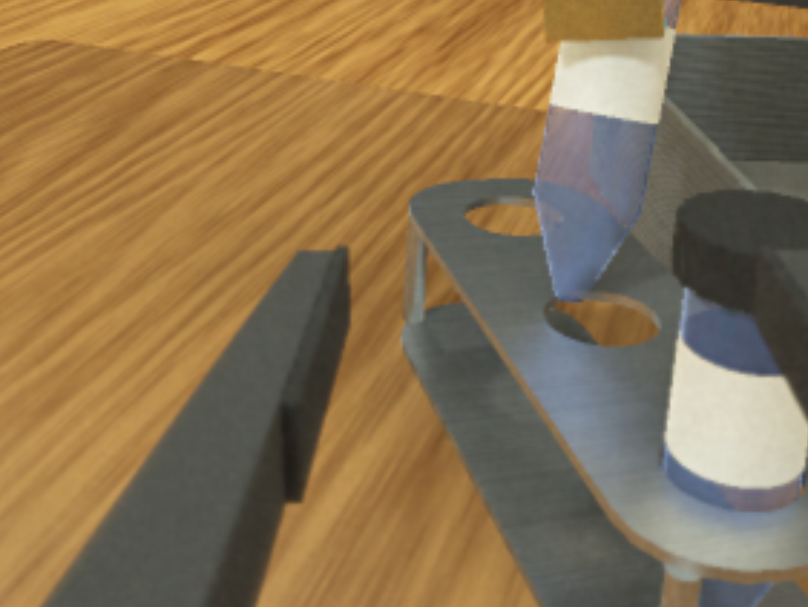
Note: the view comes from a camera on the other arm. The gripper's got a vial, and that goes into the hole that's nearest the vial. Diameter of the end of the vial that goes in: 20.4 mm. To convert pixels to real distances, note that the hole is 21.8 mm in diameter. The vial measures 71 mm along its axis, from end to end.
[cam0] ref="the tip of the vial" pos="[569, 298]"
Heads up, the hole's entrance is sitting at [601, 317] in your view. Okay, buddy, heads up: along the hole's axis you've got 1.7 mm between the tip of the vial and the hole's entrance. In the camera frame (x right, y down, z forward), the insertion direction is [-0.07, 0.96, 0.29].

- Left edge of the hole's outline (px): [543, 310]
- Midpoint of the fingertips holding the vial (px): [613, 14]
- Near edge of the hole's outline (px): [599, 345]
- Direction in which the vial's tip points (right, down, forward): [-0.18, 0.98, 0.02]
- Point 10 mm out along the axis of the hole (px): [607, 268]
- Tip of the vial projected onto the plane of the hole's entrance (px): [568, 307]
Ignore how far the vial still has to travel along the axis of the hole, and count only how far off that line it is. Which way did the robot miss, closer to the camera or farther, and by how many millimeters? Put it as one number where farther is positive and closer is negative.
+2.6 mm
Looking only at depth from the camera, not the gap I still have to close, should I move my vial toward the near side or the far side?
Toward the near side.
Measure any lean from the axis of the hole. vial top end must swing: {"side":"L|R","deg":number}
{"side":"L","deg":4.7}
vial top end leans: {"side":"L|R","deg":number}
{"side":"R","deg":4.7}
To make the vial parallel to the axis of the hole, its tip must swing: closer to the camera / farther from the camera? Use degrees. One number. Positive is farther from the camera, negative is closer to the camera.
16.2
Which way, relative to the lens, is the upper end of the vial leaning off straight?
Away from the lens
